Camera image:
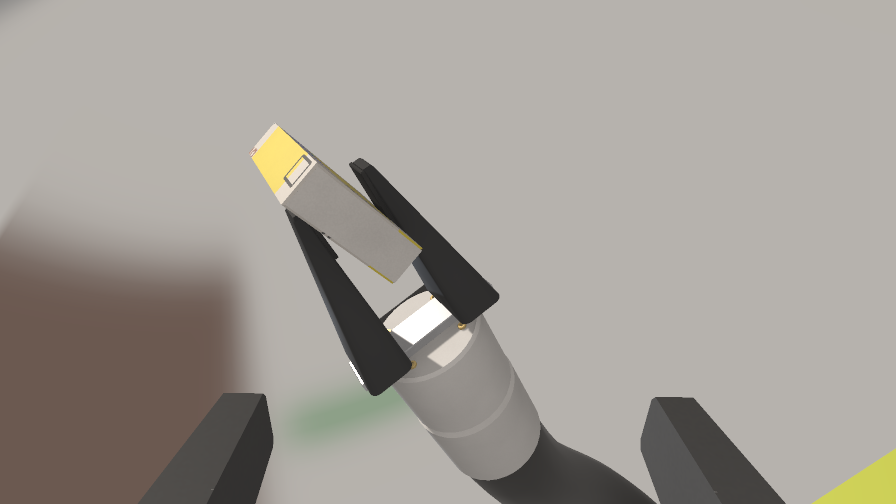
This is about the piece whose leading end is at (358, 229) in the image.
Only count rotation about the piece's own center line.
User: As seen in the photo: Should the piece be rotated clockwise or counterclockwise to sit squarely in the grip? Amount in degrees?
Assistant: clockwise, 17°
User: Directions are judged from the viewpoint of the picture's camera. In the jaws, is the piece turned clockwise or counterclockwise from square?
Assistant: counterclockwise
